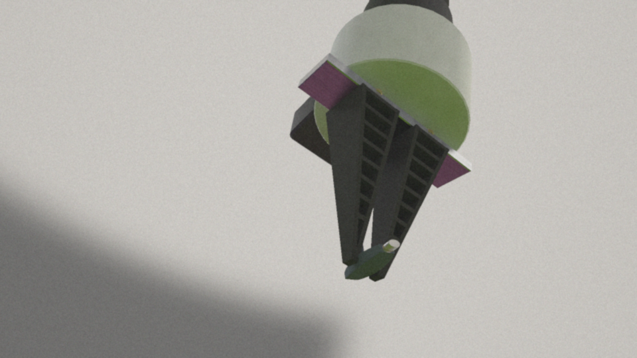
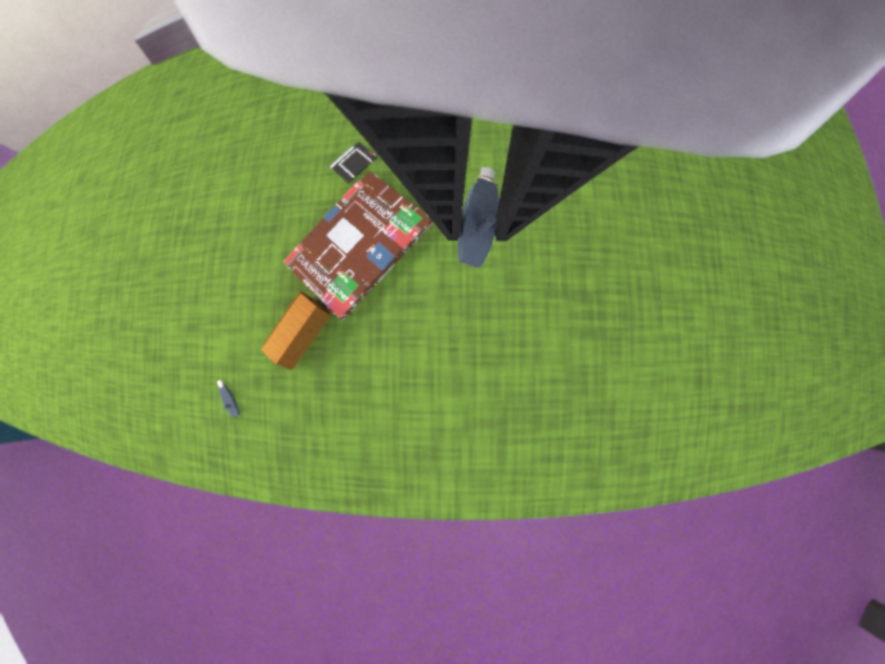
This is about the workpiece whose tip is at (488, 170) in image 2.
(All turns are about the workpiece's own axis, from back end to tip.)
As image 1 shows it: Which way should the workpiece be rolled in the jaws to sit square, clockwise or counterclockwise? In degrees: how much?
Clockwise, 18°
